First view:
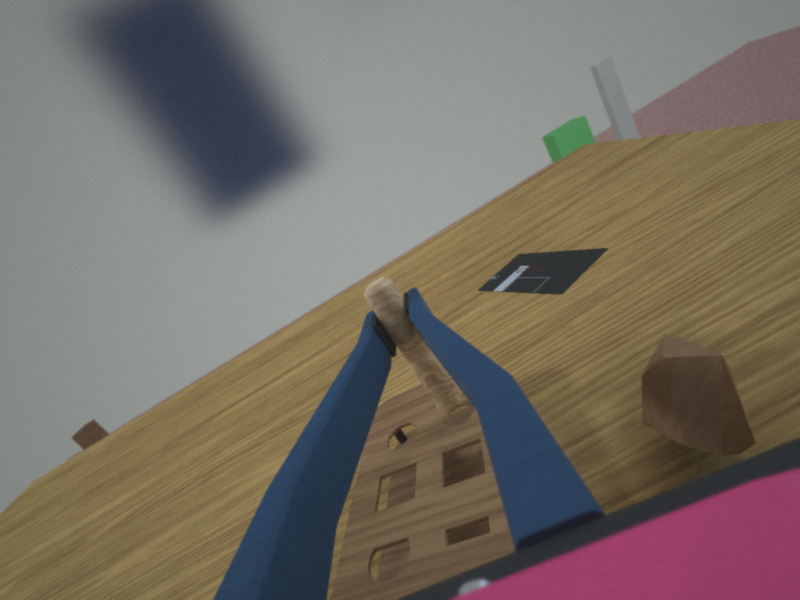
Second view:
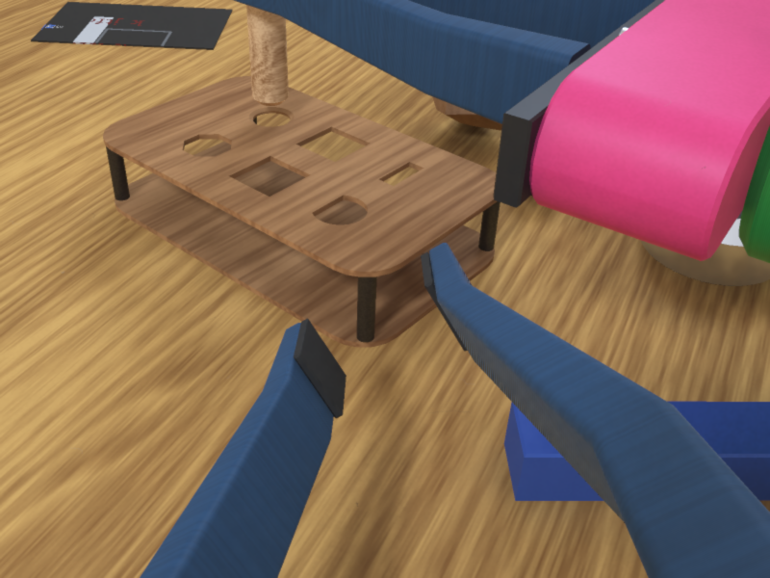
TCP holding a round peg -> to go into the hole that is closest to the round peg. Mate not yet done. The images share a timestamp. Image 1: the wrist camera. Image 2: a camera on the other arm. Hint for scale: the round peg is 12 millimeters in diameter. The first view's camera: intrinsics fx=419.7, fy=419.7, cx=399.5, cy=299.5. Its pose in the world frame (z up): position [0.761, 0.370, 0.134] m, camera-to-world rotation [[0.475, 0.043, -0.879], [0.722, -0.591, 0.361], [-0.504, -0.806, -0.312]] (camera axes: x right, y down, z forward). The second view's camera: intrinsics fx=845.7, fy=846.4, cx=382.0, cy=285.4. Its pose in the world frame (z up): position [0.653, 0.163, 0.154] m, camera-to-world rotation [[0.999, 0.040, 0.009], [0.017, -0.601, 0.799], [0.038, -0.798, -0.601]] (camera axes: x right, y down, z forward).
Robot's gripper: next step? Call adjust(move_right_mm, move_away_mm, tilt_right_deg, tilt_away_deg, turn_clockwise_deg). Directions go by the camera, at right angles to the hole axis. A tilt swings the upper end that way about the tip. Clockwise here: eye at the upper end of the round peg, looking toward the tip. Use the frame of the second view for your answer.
adjust(0.0, 0.3, 0, 0, 0)
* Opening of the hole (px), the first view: (458, 412)
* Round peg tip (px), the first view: (451, 403)
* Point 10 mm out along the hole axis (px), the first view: (447, 395)
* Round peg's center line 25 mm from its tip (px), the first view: (422, 358)
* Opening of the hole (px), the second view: (271, 116)
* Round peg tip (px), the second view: (270, 101)
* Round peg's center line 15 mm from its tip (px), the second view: (268, 57)
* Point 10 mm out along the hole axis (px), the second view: (270, 88)
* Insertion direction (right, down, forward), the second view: [-0.04, 0.80, 0.60]
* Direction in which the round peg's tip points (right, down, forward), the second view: [-0.03, 0.80, 0.60]
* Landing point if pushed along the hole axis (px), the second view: (271, 117)
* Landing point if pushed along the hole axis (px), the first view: (457, 413)
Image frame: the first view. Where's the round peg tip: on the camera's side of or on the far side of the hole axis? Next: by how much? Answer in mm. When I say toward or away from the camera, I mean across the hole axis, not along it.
0.1 mm to the camera's side
